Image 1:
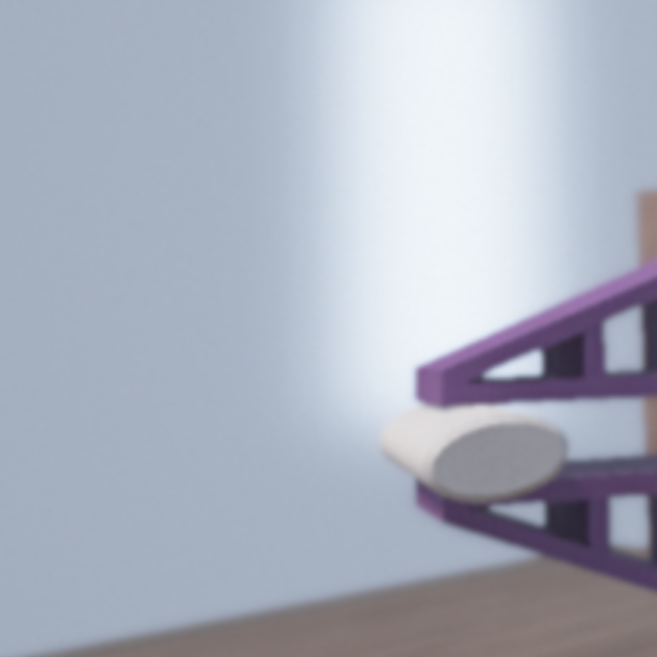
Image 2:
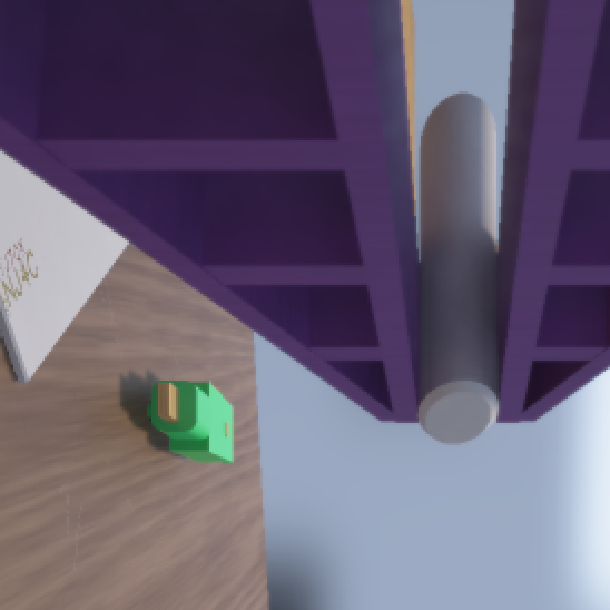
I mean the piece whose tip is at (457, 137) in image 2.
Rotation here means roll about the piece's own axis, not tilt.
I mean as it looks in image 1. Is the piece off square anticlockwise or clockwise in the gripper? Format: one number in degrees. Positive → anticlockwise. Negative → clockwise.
+7
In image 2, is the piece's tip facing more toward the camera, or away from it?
away
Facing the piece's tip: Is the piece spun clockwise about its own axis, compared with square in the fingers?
no
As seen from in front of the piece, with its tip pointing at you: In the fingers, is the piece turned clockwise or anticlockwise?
anticlockwise
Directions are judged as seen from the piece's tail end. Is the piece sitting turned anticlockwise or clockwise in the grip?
clockwise
